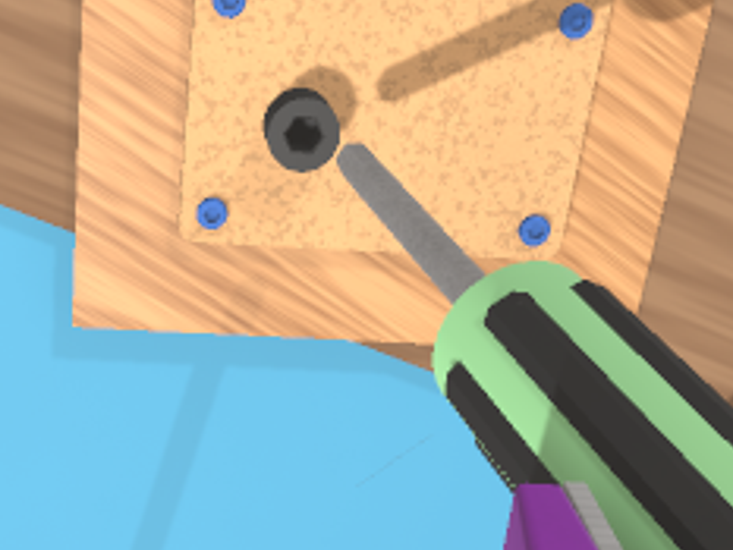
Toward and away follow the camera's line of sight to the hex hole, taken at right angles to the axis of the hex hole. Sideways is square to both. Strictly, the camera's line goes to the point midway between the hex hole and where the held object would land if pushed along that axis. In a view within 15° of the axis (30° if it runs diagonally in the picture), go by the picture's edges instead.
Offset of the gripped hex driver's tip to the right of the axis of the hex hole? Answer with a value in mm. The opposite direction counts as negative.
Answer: 5.0

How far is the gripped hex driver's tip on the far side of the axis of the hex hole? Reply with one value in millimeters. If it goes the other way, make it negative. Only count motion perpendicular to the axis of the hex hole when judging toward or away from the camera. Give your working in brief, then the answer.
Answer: Tip at (351, 157), hex hole at (304, 135)
Gap along the axis ≈ 9.5 mm
Pushed straight in, it lands at (342, 142)
Its miss has a component of 25.8 px further from the camera
Scale that way ≈ 5.98 px/mm
Offset = 25.8 / 5.98 = 4.3 mm
So: 4.3

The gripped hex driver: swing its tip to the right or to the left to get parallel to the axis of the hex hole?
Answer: Right

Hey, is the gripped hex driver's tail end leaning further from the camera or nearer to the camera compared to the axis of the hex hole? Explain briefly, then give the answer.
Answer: Tip at (351, 157)
50 mm back along its center line: (475, 296)
If it were straight, that would be at (409, 259)
The difference has a component of 67.8 px further from the camera
At about 7.11 px/mm, that's 67.8 / 7.11 = 9.5 mm
Its tail end leans asin(9.5 / 50) = 11° that way, so its tip points nearer to the camera
So: Further

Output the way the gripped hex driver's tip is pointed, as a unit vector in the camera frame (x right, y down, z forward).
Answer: [-0.22, -0.59, 0.78]

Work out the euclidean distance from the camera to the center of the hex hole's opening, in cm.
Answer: 24.4 cm

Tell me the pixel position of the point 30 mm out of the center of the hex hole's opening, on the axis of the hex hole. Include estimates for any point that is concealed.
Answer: (328, 186)

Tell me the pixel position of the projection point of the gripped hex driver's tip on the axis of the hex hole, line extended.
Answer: (311, 150)
